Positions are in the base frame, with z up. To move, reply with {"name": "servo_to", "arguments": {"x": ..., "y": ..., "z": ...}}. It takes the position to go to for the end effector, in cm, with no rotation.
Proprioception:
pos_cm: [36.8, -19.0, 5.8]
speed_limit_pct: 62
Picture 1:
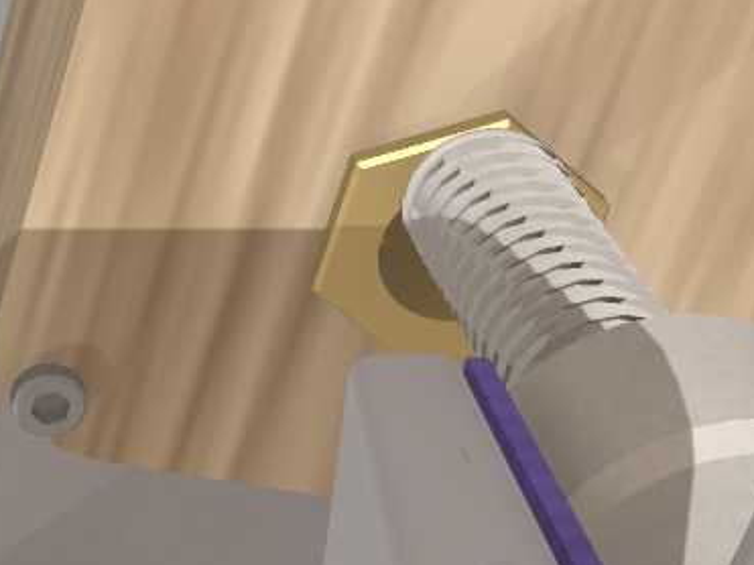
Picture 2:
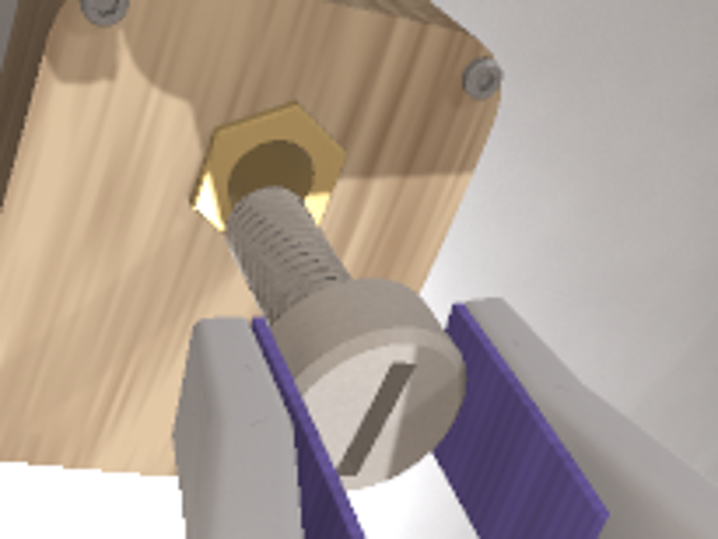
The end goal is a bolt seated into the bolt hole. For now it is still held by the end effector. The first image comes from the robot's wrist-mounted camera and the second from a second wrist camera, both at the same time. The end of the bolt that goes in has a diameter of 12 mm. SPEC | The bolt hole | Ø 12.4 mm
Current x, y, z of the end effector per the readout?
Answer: [36.8, -19.0, 5.8]
